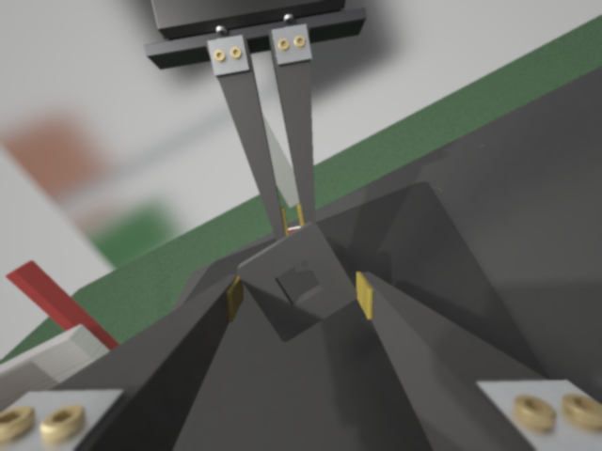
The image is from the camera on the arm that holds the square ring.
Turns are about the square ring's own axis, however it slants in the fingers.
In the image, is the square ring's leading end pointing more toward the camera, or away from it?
Away
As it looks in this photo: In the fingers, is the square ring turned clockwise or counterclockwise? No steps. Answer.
Counterclockwise
